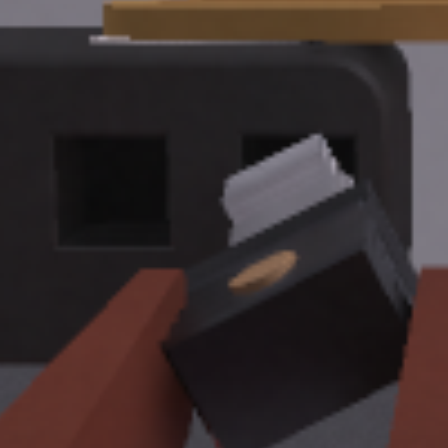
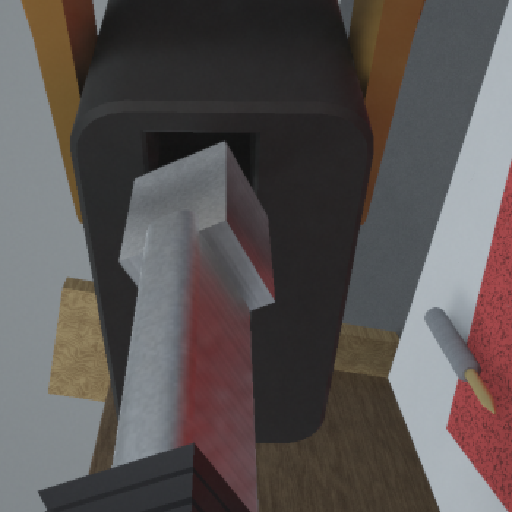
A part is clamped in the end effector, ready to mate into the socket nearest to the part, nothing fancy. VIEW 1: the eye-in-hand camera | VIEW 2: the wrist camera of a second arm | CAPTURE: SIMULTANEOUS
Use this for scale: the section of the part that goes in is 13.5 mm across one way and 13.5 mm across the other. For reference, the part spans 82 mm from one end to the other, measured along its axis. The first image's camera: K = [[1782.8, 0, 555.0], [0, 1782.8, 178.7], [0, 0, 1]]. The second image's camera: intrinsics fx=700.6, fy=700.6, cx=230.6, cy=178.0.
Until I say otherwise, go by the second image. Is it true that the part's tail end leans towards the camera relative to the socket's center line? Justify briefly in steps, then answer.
Tip at [203, 184]
30 mm back along its center line: [196, 346]
If it were straight, that would be at [196, 368]
The difference has a component of 20.3 px towards the camera
At about 5.6 px/mm, that's 20.3 / 5.6 = 3.6 mm
Its tail end leans asin(3.6 / 30) = 7° that way, so its tip points away from the camera
=> yes
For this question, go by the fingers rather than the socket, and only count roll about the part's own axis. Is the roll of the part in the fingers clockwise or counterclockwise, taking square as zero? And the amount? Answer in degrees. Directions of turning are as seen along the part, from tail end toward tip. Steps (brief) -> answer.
Across its tip, its midline runs from [171, 197] to [235, 171]
Square in the fingers, that would run from [166, 184] to [239, 184]
So it's rolled about 26° counterclockwise
=> counterclockwise, 26°
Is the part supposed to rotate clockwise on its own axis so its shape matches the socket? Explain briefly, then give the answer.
Across its tip, its midline runs from [171, 197] to [235, 171]
Matched to the socket, that would run from [166, 184] to [239, 184]
So it's rolled about 26° counterclockwise
=> yes
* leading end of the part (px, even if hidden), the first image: [297, 195]
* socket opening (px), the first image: [299, 191]
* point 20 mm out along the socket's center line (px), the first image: [279, 220]
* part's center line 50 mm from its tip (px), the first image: [297, 279]
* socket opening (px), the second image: [201, 176]
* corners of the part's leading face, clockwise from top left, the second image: [153, 170], [219, 142], [251, 198], [187, 223]
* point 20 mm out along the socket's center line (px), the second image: [197, 285]
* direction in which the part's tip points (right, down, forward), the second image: [-0.01, -0.55, 0.83]
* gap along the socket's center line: 1.6 mm
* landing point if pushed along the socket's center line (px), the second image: [203, 176]
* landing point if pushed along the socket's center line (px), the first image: [299, 193]
